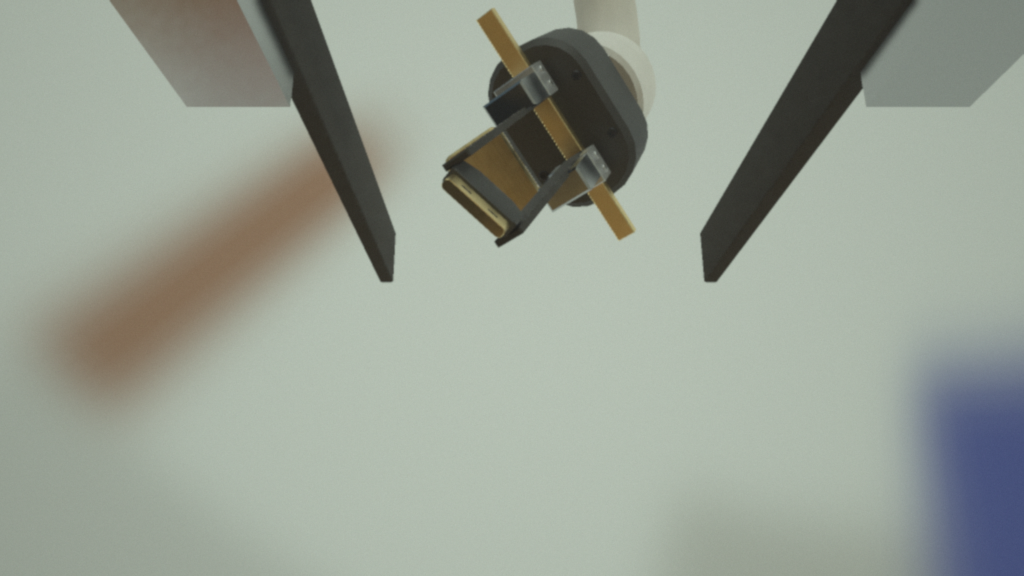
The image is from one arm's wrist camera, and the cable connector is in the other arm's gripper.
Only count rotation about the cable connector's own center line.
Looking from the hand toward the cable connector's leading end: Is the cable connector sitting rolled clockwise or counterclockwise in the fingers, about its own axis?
Clockwise
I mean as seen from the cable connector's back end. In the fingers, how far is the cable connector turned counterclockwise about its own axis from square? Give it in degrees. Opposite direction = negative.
-15
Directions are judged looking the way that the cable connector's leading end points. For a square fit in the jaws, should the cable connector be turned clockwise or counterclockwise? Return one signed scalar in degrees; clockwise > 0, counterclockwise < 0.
-15
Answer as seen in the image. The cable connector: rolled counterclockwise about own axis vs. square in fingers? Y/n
Yes
